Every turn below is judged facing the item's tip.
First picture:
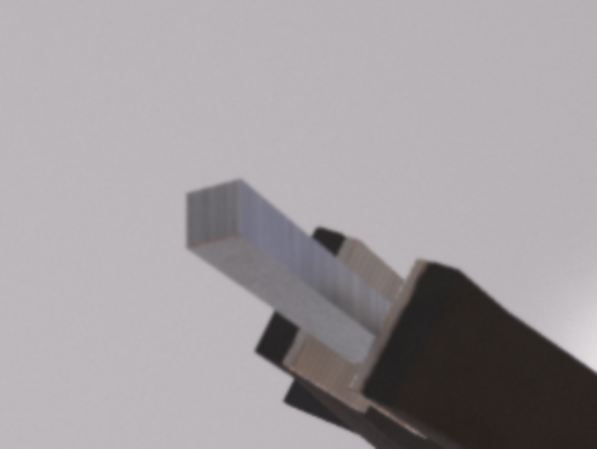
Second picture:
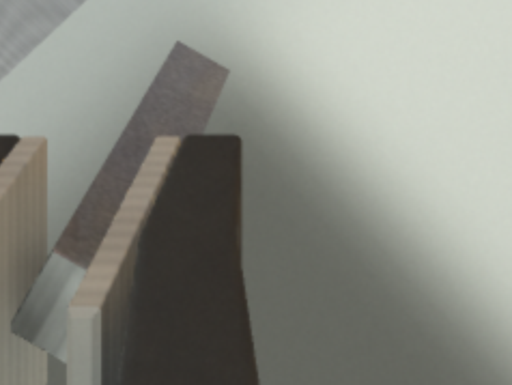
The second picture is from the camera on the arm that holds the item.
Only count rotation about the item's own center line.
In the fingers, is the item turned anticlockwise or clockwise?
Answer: Anticlockwise

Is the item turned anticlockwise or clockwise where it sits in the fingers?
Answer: Anticlockwise
